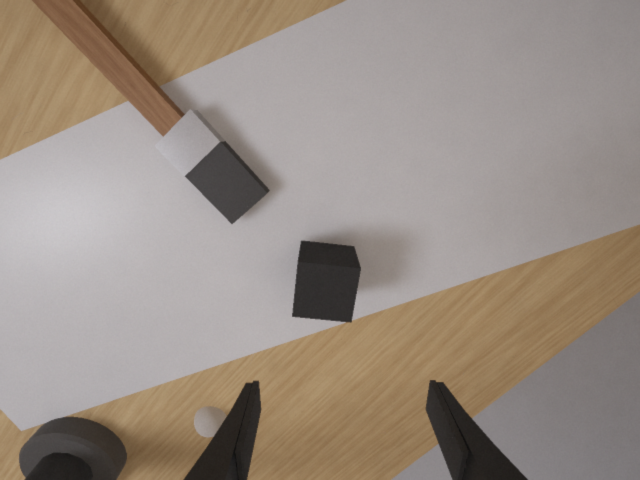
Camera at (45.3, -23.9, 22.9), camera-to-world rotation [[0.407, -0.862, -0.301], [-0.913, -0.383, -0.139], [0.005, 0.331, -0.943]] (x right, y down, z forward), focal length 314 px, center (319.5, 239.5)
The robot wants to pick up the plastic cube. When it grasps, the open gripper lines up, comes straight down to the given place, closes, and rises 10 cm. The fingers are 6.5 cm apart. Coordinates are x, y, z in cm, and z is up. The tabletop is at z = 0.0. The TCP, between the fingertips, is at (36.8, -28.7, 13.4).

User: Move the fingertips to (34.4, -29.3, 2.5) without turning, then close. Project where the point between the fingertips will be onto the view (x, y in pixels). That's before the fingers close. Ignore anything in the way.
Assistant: (326, 303)

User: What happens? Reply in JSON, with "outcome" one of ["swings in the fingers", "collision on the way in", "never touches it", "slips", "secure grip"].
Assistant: {"outcome": "secure grip"}

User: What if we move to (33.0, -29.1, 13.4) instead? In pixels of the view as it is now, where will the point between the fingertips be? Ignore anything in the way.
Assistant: (313, 460)

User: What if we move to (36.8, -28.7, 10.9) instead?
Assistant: (339, 351)
